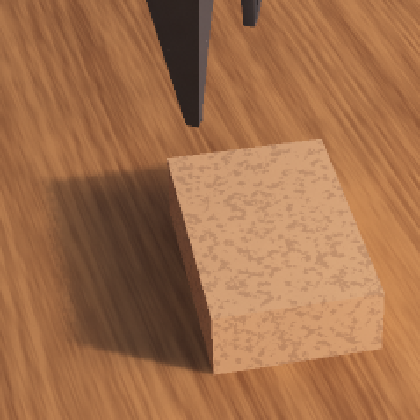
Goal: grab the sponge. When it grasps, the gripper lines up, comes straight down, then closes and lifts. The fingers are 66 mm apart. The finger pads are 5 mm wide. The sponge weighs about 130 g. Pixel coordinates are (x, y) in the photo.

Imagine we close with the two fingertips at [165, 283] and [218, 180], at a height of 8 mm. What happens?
It slips out as the fingers close.
